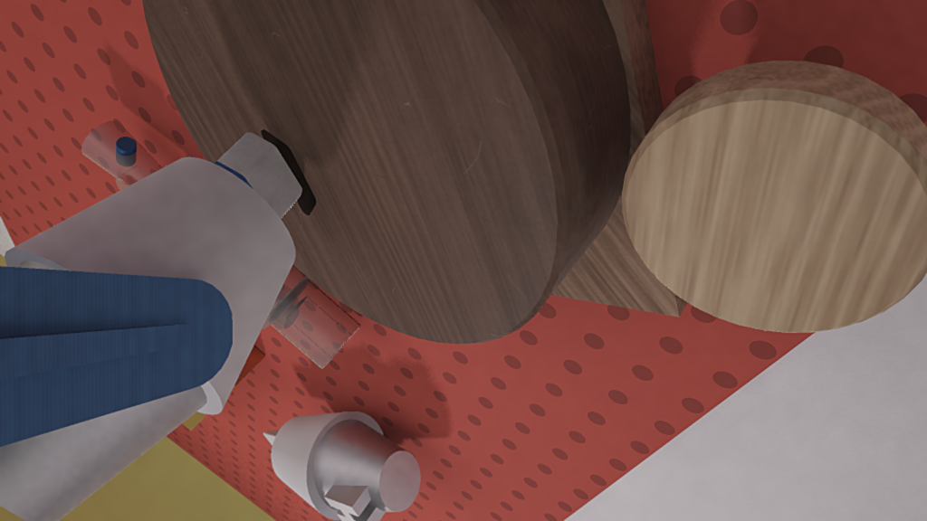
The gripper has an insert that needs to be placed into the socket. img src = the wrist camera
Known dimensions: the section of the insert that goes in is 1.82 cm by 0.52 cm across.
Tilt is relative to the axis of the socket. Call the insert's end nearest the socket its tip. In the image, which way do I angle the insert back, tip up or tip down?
Tip down

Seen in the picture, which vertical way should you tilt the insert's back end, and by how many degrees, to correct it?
Up, 10°

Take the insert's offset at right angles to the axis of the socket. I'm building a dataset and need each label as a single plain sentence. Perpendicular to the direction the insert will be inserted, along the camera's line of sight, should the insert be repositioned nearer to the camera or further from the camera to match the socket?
It should be repositioned further from the camera.

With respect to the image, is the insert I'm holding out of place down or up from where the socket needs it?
up

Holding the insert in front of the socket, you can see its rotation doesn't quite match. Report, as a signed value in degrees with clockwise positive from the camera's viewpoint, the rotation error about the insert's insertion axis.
+4 degrees

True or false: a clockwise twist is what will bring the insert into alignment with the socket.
False

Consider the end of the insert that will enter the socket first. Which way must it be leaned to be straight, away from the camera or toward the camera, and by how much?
Toward the camera, 3°
